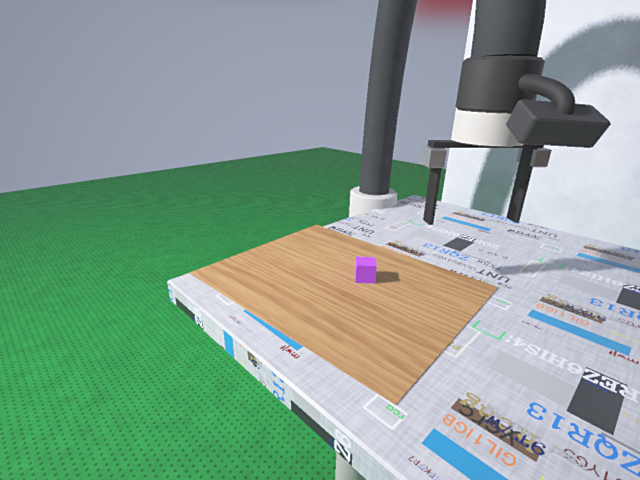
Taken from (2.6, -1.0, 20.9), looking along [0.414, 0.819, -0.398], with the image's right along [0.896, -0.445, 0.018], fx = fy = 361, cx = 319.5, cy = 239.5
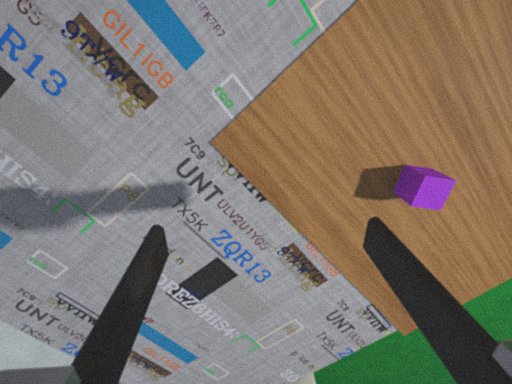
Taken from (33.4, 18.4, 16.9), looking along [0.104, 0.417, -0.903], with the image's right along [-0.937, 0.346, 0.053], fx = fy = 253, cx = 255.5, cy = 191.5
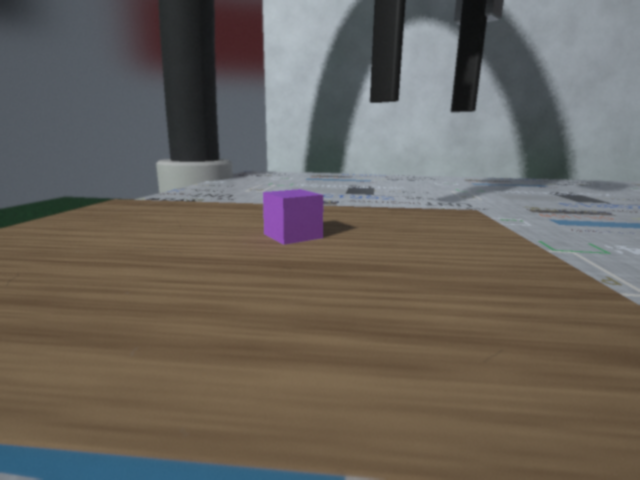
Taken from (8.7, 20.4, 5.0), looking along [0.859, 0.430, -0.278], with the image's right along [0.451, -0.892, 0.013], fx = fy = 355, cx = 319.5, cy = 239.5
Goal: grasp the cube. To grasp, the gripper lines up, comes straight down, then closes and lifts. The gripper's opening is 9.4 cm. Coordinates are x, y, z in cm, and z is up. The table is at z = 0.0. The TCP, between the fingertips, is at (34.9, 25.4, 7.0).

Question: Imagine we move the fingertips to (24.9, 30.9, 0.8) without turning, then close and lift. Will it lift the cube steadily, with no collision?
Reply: Yes

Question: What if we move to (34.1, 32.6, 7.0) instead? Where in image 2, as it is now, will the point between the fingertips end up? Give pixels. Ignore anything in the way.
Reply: (319, 325)

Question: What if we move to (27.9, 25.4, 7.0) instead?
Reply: (414, 188)

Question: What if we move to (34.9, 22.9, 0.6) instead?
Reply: (245, 151)

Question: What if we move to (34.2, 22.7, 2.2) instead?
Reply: (255, 151)

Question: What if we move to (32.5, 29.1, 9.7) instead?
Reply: (354, 322)

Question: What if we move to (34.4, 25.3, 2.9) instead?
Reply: (268, 194)
